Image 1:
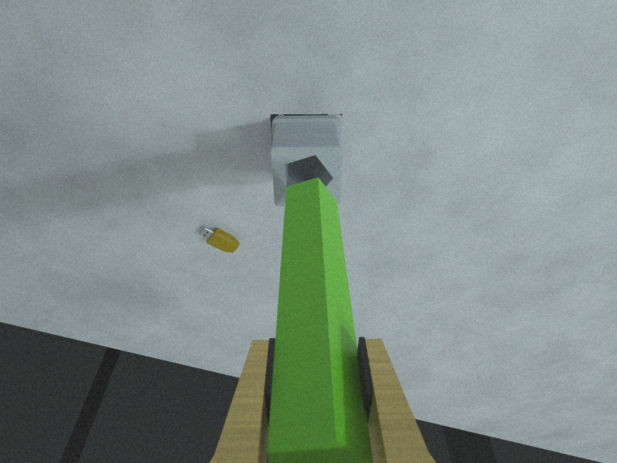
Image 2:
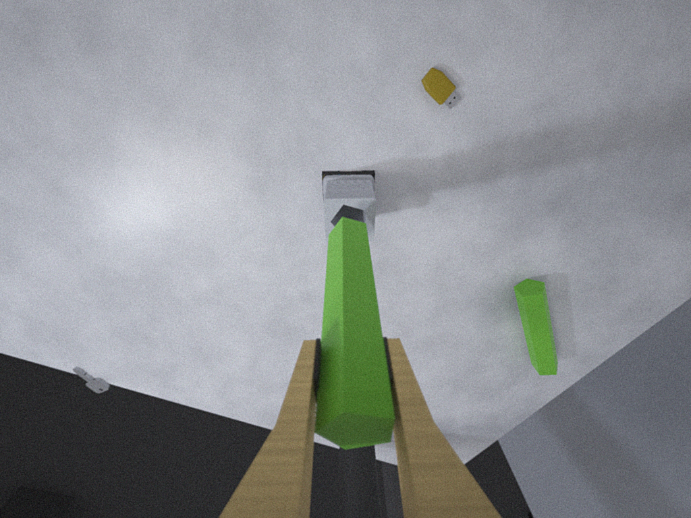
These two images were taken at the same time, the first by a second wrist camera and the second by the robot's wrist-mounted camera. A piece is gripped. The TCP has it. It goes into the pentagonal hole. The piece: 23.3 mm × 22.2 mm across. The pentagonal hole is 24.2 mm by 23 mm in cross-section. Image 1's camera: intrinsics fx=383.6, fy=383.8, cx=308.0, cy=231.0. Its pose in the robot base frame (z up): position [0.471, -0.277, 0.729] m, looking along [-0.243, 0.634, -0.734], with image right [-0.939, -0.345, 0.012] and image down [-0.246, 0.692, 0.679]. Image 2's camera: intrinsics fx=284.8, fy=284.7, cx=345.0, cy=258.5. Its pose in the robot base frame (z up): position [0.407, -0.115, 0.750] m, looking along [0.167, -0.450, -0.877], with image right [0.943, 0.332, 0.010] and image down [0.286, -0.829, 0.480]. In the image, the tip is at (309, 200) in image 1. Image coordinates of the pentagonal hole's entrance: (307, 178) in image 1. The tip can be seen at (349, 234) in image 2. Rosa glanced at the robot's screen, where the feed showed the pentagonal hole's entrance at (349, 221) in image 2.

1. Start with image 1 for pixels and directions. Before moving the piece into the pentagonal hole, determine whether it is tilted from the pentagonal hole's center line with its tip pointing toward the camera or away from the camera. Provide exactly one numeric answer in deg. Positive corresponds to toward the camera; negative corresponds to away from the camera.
0
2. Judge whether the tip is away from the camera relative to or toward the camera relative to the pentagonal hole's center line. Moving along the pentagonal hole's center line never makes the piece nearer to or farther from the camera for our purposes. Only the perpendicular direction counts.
Away
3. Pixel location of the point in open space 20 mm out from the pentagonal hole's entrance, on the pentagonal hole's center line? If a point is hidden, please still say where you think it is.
(307, 199)
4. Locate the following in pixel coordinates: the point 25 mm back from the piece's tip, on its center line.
(310, 234)
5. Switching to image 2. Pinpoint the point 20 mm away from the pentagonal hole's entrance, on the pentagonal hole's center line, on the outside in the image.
(350, 237)
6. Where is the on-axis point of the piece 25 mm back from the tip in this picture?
(350, 258)
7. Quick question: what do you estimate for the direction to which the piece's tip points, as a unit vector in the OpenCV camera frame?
[-0.01, -0.58, 0.81]
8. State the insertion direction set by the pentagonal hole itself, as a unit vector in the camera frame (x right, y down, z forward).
[-0.01, -0.58, 0.81]
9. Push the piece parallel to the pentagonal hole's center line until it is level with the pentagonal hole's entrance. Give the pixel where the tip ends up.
(348, 219)
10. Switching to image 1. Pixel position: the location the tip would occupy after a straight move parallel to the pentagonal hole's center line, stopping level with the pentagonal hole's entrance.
(308, 180)
